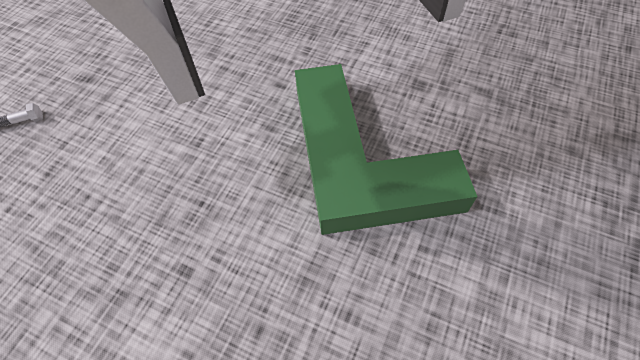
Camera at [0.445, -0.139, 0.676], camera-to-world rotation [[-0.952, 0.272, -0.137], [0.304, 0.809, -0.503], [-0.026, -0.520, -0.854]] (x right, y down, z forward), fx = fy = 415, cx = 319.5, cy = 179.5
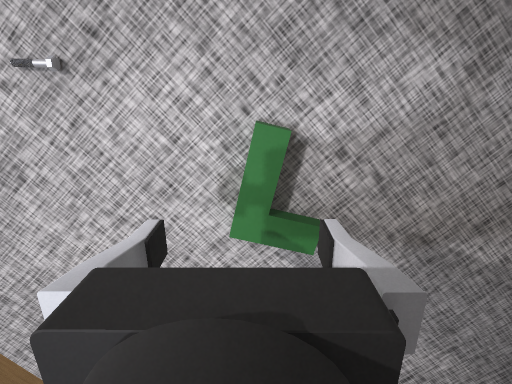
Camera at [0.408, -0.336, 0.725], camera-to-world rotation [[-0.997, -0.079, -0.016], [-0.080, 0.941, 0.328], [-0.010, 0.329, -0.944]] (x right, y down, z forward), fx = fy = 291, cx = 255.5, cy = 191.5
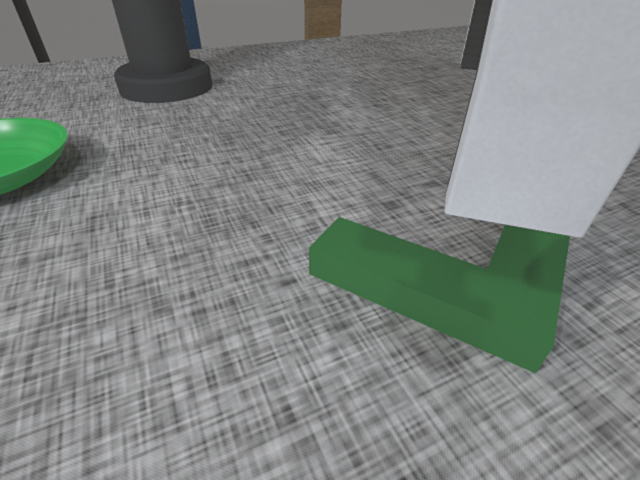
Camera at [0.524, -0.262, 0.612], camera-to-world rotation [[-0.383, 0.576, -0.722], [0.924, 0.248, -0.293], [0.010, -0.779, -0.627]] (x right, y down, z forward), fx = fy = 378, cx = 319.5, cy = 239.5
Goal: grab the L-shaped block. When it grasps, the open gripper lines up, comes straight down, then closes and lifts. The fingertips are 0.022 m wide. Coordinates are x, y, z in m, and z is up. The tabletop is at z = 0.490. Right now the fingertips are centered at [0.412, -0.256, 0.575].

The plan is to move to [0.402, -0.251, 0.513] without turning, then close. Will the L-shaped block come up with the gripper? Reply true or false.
false

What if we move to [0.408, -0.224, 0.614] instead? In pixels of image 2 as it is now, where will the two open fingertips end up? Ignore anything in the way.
[150, 335] and [331, 336]

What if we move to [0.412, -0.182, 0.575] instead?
[168, 336] and [301, 337]

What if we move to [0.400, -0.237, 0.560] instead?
[190, 254] and [327, 254]

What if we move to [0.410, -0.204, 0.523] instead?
[188, 264] and [298, 264]
